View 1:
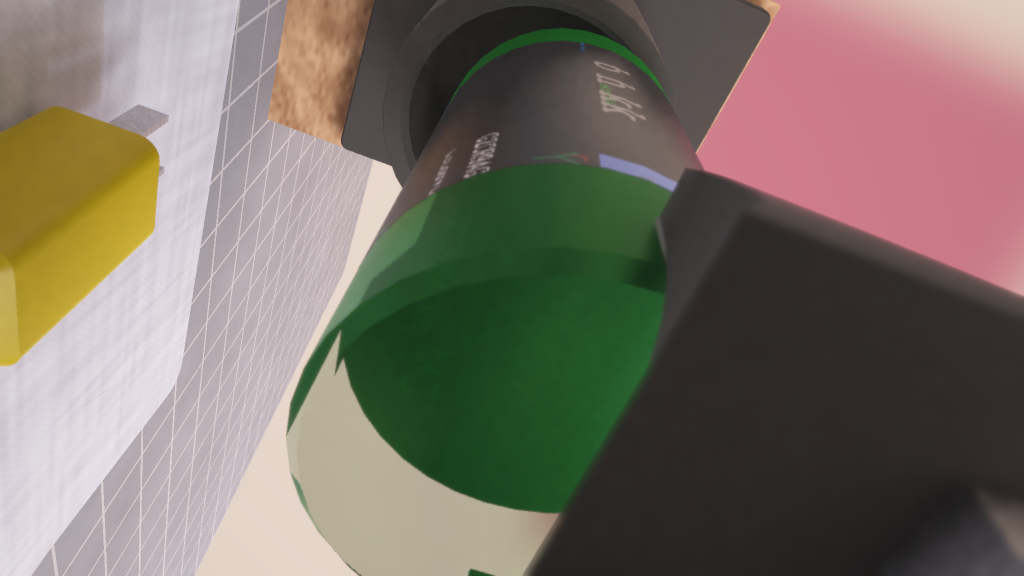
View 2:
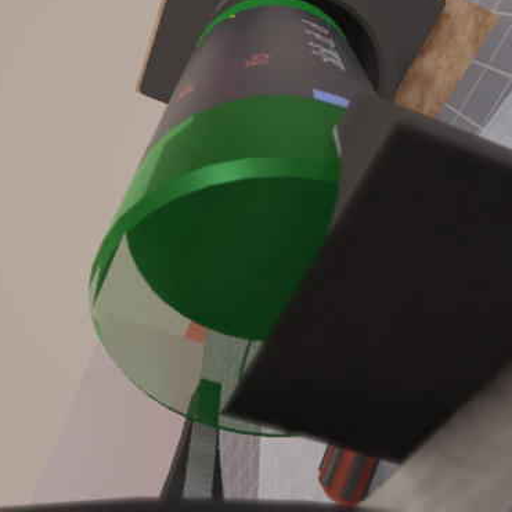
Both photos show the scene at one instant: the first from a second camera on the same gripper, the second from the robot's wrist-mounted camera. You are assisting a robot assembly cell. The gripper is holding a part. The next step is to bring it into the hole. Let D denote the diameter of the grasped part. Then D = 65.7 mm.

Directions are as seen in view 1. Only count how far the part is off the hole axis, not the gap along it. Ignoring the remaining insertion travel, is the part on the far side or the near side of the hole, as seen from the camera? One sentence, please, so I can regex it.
It is on the far side.
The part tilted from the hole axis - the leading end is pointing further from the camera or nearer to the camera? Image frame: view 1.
Further
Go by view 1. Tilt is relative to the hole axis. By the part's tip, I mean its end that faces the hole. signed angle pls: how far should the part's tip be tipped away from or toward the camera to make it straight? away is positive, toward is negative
-3.0°
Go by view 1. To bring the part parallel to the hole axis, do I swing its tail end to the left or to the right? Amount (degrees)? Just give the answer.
0.2° right
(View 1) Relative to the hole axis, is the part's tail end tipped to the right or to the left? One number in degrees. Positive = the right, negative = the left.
-0.2
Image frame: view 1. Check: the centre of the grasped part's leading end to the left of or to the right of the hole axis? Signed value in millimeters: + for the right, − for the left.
9
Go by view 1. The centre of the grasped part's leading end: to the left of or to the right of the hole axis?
Right
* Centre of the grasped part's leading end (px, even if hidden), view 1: (558, 147)
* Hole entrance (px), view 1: (527, 136)
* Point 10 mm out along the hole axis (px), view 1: (526, 149)
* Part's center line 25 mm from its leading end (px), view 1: (557, 179)
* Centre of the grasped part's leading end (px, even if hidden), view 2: (271, 80)
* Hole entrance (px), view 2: (292, 85)
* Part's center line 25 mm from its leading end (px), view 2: (271, 103)
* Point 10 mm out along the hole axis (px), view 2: (293, 93)
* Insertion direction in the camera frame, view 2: [0.06, -0.46, 0.88]
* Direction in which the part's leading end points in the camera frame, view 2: [0.06, -0.51, 0.86]
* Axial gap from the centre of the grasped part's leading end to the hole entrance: 2 mm
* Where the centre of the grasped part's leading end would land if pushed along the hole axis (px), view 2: (271, 79)
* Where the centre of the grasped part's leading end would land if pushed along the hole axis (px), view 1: (558, 145)
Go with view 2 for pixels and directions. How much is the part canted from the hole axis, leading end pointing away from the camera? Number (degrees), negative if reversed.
-3.0
